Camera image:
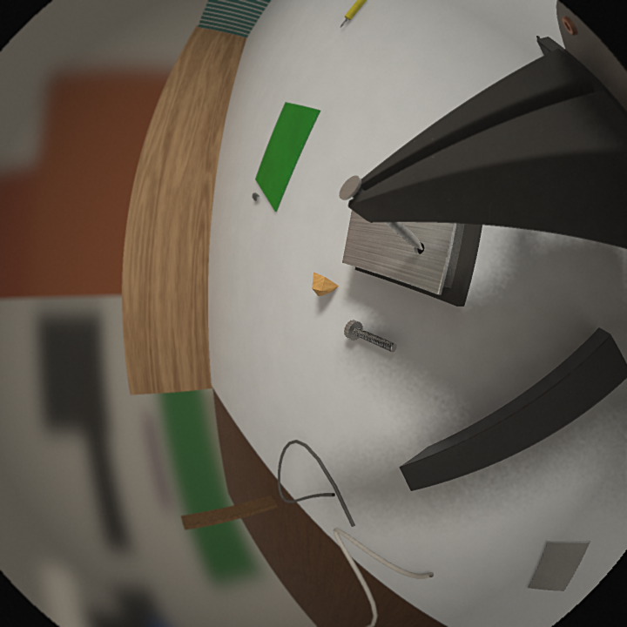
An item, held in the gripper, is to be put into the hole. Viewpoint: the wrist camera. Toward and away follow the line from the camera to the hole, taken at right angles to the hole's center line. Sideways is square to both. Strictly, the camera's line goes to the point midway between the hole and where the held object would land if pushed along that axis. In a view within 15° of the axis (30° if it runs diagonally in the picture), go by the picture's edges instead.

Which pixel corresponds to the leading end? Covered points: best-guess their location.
(422, 249)
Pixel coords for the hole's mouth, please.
(419, 248)
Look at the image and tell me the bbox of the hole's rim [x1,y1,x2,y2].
[414, 242, 424, 254]
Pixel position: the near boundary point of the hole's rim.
(424, 249)
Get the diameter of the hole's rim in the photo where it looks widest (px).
12
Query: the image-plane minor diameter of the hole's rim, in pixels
10
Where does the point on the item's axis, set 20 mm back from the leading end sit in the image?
(397, 226)
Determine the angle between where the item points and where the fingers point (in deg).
90
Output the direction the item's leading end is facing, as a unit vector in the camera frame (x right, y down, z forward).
[0.80, 0.31, 0.51]
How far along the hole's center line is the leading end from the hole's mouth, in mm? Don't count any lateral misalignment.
1.3 mm
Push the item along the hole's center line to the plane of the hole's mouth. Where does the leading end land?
(423, 249)
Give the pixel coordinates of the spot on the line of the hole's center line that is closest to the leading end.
(417, 247)
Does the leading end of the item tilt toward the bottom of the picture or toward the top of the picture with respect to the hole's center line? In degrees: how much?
18° down
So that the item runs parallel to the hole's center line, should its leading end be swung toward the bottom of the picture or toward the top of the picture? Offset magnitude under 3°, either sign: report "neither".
up
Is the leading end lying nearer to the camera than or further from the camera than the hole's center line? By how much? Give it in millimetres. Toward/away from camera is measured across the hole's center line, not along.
2.7 mm nearer
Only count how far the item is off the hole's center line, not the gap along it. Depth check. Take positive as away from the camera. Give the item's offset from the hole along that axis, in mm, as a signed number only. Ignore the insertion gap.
-2.7
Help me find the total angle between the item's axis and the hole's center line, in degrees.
19
